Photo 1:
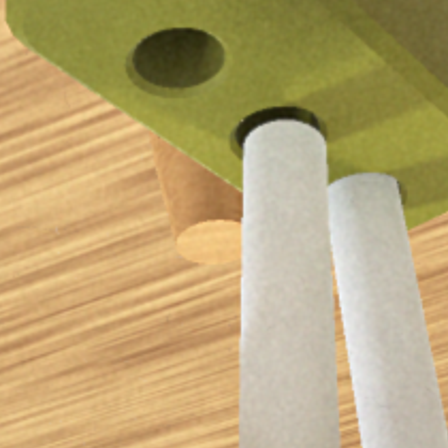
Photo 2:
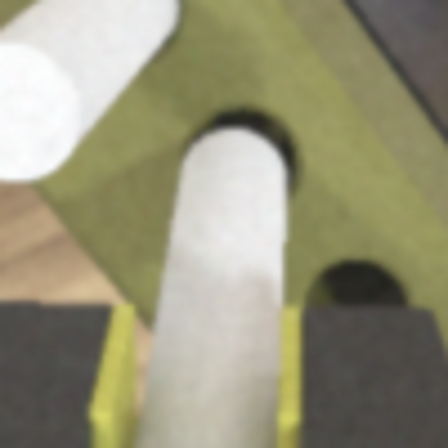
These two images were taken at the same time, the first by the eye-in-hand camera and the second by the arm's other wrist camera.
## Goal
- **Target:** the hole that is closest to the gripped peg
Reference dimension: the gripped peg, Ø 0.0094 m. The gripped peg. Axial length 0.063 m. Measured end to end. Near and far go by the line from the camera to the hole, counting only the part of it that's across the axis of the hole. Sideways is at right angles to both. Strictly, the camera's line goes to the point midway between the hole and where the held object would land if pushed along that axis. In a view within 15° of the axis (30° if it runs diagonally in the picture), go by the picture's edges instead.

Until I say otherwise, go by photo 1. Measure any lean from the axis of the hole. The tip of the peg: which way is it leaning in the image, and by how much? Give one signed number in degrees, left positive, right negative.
-5.0°
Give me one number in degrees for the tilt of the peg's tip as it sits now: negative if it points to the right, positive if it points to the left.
-5.0°
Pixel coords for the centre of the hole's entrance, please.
[278, 137]
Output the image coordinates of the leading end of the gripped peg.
[285, 148]
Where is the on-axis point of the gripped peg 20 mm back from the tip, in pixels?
[287, 294]
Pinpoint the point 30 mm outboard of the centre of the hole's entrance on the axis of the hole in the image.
[309, 377]
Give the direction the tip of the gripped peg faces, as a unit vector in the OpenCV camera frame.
[0.00, -0.69, 0.72]
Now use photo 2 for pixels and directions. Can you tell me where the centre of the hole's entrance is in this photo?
[242, 163]
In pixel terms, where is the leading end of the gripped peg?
[233, 178]
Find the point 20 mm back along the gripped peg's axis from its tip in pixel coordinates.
[224, 272]
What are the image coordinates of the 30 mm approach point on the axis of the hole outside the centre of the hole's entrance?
[190, 274]
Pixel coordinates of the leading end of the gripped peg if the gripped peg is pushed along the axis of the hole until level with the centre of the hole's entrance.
[236, 171]
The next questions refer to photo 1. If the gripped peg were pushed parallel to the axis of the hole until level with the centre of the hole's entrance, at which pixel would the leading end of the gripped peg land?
[282, 132]
